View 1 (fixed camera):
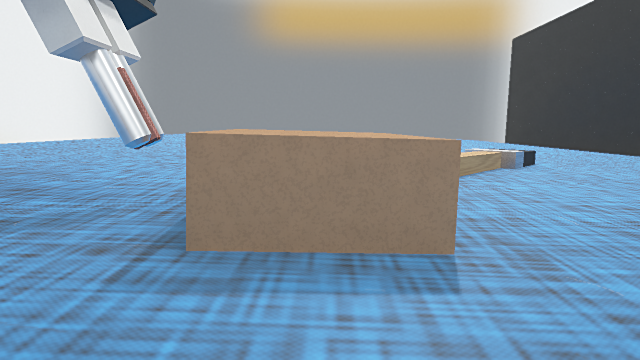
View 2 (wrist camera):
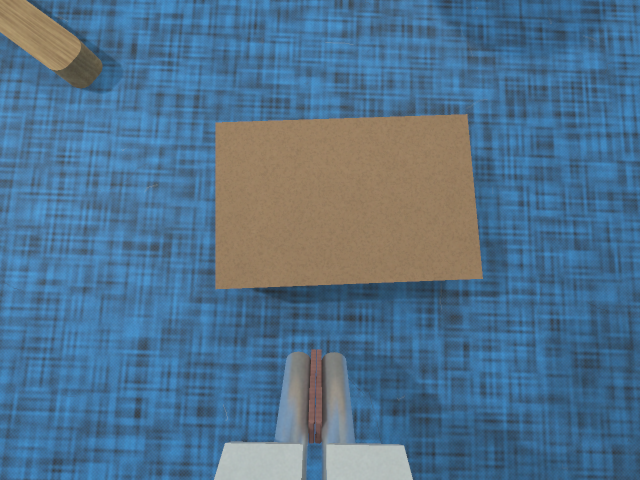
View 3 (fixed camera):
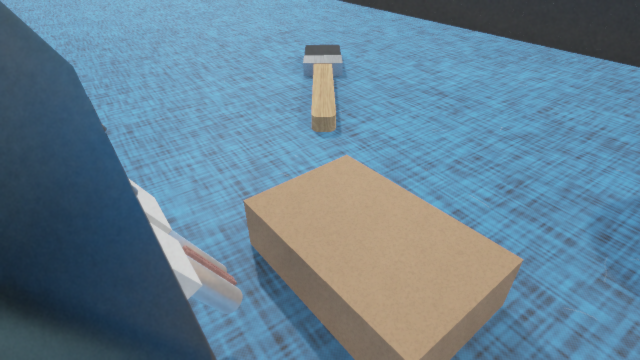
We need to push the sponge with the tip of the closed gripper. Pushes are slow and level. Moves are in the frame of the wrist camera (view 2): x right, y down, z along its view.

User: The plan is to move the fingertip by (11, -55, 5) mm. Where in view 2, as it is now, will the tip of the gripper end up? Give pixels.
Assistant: (344, 207)

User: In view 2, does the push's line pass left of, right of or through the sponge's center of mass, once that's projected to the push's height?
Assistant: Through it

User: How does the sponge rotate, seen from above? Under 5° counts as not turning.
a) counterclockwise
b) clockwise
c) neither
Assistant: c
